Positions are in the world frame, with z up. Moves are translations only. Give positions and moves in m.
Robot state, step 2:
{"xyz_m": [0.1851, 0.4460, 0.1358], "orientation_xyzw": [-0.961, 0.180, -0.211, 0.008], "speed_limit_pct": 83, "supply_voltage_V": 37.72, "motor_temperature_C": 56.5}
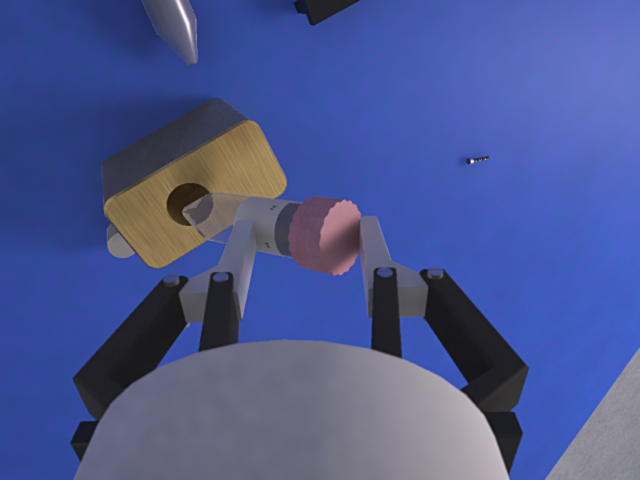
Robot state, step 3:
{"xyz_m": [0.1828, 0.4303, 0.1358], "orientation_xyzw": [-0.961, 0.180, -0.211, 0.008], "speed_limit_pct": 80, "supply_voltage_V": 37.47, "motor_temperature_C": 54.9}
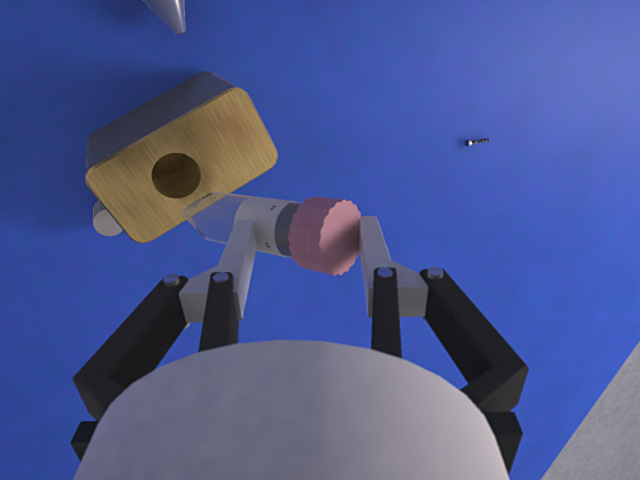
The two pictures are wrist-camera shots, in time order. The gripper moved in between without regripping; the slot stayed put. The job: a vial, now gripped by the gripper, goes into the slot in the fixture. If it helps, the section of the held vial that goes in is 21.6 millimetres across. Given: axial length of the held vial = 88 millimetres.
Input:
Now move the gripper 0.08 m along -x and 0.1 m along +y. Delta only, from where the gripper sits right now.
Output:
[-0.0800, 0.1000, 0.0000]
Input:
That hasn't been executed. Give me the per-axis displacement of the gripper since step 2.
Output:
[-0.0023, -0.0157, 0.0000]
